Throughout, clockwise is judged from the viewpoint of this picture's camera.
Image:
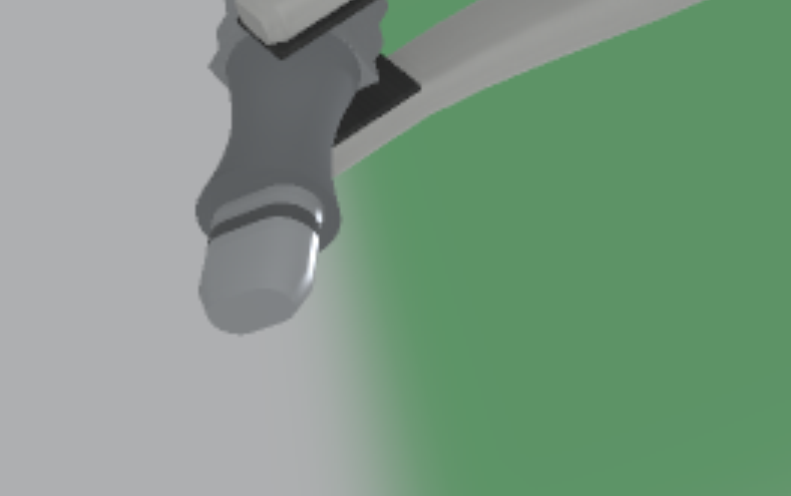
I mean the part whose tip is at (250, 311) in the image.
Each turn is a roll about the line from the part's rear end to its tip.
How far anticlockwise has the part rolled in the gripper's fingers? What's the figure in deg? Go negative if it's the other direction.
19.6
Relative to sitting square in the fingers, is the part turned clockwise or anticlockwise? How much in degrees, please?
anticlockwise, 19.6 deg
